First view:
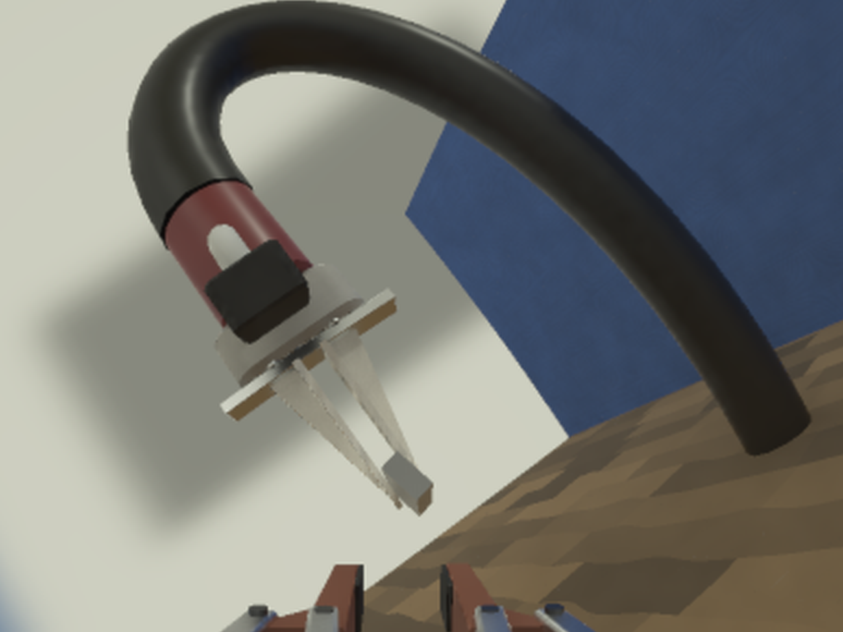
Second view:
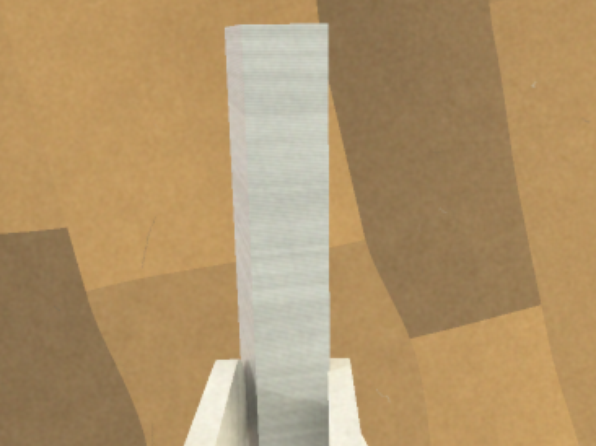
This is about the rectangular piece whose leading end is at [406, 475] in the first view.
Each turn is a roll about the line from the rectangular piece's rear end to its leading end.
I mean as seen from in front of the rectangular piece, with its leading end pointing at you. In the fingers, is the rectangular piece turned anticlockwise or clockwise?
Anticlockwise

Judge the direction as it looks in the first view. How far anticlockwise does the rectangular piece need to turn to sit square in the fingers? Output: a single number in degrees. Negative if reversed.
-12.6

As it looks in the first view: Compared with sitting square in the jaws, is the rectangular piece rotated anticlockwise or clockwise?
Anticlockwise

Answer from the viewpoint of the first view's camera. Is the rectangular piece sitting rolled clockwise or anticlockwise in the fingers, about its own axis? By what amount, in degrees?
12.6° anticlockwise
